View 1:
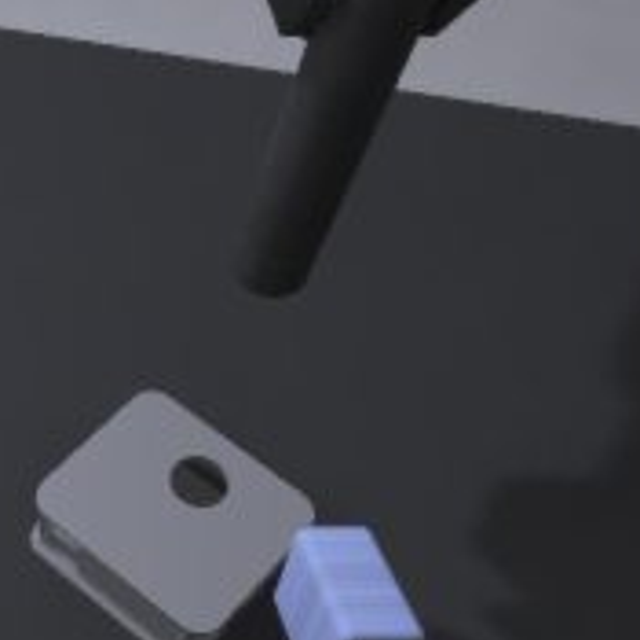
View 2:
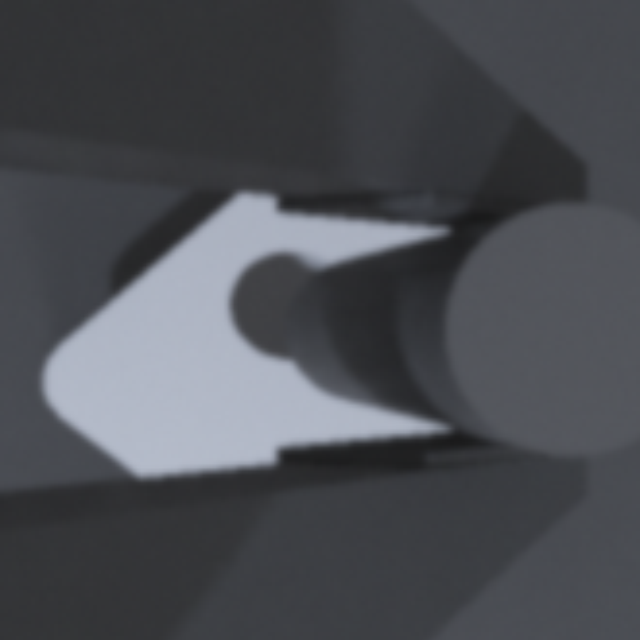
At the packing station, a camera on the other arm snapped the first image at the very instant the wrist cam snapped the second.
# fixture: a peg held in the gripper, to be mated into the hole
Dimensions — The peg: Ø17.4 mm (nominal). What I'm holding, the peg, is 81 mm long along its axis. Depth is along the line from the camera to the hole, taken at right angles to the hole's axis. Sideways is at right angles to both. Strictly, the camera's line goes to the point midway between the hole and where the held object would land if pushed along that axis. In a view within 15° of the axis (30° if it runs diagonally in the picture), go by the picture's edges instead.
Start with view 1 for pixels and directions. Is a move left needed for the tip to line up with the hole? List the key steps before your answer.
Tip at (269,267), hole at (199,481)
Gap along the axis ≈ 85.6 mm
Pushed straight in, it lands at (185,475)
Its miss has a component of 15.3 px left
Scale that way ≈ 3.22 px/mm
Offset = 15.3 / 3.22 = 4.8 mm
Answer: No
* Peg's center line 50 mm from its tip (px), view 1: (359,45)
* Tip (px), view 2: (367,329)
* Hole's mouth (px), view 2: (292,305)
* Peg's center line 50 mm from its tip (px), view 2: (469,329)
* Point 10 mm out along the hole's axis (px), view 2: (300,304)
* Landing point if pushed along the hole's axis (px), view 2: (277,329)
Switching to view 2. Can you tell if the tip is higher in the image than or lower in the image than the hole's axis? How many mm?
Lower, 4.2 mm
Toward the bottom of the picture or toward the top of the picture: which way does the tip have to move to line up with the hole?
Up
